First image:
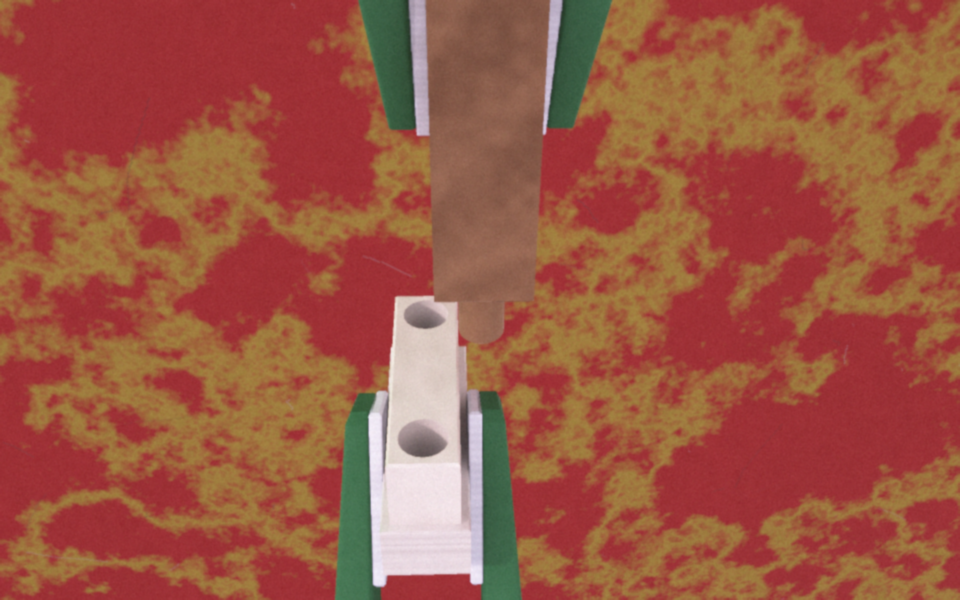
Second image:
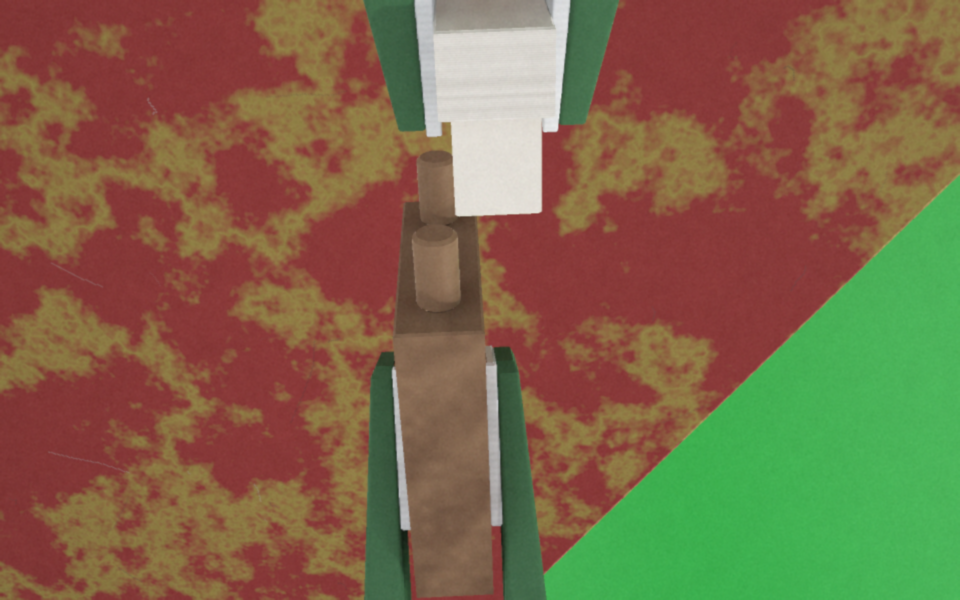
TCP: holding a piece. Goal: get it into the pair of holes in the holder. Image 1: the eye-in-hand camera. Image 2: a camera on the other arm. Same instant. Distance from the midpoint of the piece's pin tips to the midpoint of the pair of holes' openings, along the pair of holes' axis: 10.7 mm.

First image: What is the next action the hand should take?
Shift the piece 8.8 mm to the left and 11.4 mm toward the viewer. Then push it straight in.
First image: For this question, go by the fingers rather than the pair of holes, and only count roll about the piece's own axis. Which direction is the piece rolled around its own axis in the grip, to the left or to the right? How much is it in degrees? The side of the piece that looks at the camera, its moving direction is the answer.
0 degrees
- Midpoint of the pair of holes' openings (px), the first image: x=424, y=371
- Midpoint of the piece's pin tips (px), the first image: x=478, y=274
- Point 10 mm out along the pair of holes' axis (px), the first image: x=423, y=323
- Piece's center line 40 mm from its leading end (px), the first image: x=480, y=39
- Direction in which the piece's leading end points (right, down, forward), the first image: [-0.01, 0.78, 0.62]
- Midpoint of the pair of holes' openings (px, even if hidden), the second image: x=491, y=155
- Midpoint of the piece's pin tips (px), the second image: x=435, y=191
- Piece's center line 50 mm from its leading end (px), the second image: x=449, y=435
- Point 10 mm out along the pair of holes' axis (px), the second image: x=493, y=217
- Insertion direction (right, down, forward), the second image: [-0.03, -0.85, -0.52]
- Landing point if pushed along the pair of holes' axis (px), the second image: x=431, y=128
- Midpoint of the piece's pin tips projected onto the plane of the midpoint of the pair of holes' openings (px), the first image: x=477, y=324
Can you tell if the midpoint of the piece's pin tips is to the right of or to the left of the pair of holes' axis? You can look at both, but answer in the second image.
Left
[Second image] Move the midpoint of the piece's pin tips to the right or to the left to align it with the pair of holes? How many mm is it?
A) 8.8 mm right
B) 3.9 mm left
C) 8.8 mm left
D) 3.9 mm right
A
